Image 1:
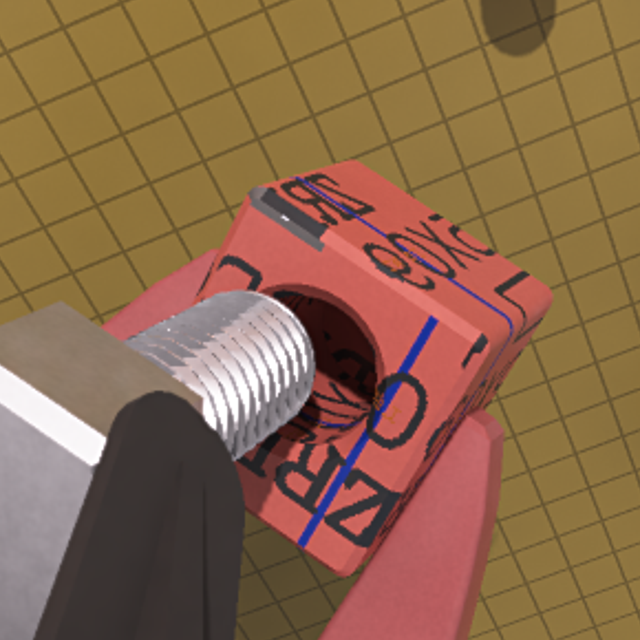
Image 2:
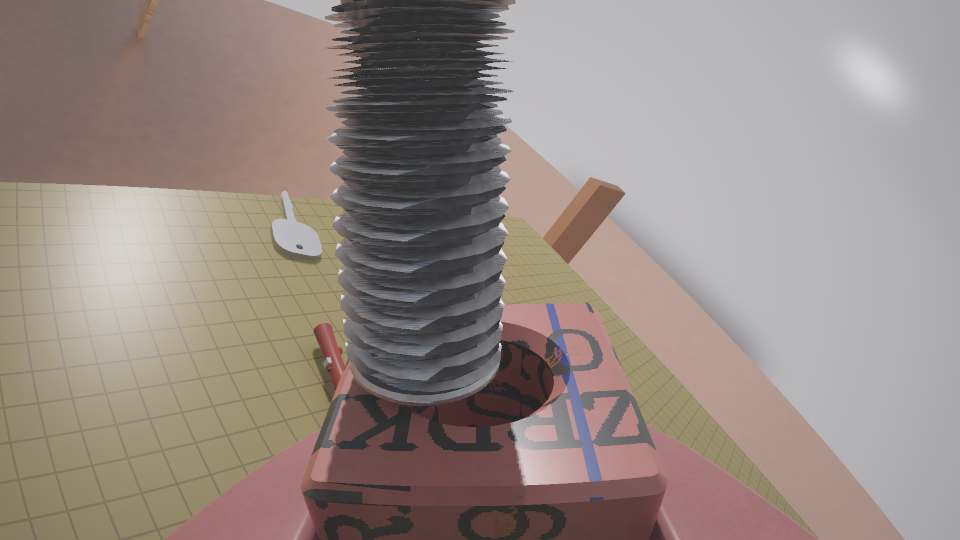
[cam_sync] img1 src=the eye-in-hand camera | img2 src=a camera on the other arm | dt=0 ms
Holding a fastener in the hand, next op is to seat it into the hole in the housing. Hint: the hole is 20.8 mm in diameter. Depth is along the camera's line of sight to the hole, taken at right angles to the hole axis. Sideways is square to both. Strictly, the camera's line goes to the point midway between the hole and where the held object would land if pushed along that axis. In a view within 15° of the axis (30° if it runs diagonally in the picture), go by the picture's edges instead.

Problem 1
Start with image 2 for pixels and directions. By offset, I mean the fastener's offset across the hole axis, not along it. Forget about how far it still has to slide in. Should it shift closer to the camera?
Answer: No
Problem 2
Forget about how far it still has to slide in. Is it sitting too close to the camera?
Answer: Yes
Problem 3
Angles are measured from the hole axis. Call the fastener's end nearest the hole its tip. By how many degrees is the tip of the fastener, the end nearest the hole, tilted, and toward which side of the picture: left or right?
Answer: 2° to the left
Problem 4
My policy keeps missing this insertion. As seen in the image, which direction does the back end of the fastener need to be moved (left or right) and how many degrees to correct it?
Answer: Left, 2 degrees
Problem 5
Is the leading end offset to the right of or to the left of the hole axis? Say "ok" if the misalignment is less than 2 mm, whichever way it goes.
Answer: Left
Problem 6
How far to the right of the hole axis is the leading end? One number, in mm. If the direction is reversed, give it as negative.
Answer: -6.7
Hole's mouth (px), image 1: (299, 374)
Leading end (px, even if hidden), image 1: (250, 359)
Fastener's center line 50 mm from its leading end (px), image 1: (58, 476)
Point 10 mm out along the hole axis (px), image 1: (268, 392)
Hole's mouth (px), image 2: (476, 365)
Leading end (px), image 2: (424, 362)
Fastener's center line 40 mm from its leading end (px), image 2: (419, 31)
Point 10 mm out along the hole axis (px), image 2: (474, 298)
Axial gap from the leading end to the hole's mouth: 1.6 mm
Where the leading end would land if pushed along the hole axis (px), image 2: (425, 372)
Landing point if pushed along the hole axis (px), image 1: (255, 356)
